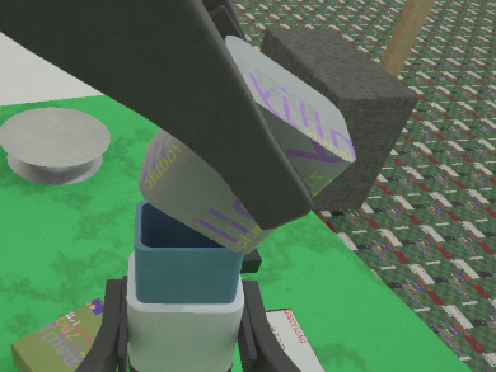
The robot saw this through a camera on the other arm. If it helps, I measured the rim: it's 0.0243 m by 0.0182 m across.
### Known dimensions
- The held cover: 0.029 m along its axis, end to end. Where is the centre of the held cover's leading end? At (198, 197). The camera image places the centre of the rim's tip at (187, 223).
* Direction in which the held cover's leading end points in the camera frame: [-0.49, 0.58, 0.65]
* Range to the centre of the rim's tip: 11.5 cm
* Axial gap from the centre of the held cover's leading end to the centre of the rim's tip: 7.5 mm
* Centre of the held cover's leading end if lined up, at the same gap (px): (189, 197)
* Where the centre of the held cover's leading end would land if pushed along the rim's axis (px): (196, 223)
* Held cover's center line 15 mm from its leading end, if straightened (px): (203, 136)

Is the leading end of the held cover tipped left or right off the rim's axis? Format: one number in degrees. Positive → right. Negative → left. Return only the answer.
-31

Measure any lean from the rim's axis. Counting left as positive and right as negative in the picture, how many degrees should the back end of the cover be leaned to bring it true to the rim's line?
31°

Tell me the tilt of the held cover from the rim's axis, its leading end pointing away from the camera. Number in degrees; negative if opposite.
1

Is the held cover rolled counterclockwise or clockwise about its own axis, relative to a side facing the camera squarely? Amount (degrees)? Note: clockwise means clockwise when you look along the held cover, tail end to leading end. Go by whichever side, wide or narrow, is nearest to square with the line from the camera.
21° counterclockwise

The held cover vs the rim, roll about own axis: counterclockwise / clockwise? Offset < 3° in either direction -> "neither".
Clockwise

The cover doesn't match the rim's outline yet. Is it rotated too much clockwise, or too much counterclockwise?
It's rotated too much clockwise.

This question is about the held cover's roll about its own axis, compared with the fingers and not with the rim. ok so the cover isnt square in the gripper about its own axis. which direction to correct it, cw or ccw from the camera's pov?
ccw

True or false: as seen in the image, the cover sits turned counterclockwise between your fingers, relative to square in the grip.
False

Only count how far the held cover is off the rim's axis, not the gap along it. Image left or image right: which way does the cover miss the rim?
Image right

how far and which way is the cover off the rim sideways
1.8 mm right
